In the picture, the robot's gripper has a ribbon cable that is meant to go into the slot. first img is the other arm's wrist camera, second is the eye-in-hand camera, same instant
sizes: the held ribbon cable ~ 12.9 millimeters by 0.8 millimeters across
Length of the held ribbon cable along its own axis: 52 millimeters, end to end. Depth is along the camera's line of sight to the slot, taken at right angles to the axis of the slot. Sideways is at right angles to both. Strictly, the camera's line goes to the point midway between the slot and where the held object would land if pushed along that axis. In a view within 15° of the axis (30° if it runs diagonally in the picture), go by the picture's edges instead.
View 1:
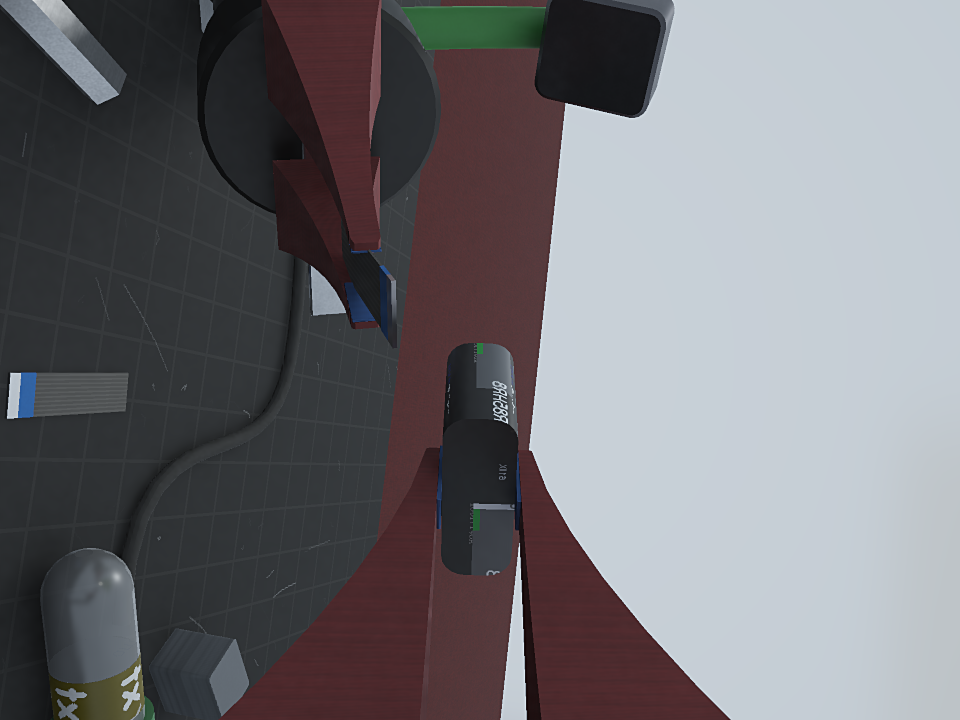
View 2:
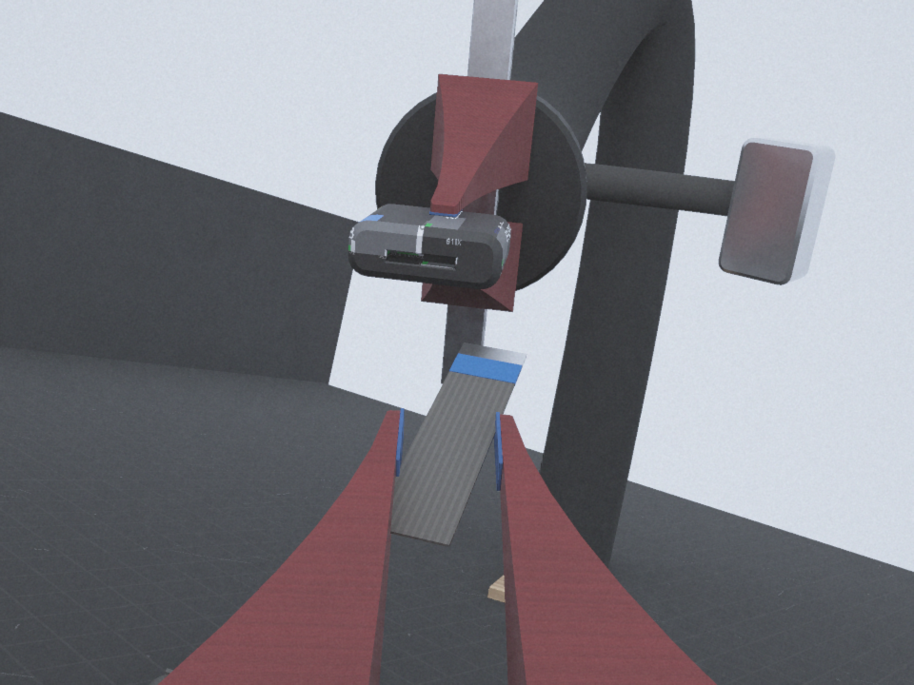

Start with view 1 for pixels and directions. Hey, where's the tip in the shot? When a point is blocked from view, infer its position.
x=394, y=314

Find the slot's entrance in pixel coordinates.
x=474, y=415

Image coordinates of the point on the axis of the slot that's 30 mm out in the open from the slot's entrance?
x=475, y=337

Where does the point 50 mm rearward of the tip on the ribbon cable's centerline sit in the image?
x=344, y=245

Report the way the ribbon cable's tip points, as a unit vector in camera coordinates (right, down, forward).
[0.31, 0.36, -0.88]

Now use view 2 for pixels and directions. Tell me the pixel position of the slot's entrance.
x=420, y=259

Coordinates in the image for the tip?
x=495, y=349

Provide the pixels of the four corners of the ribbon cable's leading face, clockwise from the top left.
x=463, y=342, x=526, y=353, x=526, y=357, x=463, y=345

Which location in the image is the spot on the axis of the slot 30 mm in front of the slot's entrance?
x=391, y=294

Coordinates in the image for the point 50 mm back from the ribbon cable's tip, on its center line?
x=413, y=526

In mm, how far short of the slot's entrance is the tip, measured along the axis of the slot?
6 mm

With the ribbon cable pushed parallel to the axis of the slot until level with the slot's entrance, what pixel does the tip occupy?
x=497, y=340

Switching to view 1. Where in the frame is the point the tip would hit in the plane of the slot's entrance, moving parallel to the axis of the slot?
x=391, y=331

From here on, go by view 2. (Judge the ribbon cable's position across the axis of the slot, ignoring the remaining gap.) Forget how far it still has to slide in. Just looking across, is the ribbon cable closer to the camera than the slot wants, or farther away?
farther away

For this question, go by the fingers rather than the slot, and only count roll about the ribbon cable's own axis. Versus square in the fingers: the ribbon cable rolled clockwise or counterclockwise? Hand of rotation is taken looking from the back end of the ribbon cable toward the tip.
Counterclockwise

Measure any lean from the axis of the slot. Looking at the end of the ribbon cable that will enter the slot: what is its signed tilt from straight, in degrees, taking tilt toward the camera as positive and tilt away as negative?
19°

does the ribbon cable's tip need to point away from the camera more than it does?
yes

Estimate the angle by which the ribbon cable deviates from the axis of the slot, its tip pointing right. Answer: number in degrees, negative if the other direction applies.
1

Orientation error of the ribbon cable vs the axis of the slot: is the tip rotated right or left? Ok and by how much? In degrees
Right, 1 degree

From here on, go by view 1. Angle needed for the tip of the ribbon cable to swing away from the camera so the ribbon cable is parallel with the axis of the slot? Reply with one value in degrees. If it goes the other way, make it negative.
10

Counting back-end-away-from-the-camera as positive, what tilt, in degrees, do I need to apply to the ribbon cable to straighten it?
-10 degrees

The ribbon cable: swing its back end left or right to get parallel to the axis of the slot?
Right

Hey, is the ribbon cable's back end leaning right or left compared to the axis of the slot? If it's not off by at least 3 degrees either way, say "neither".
Left
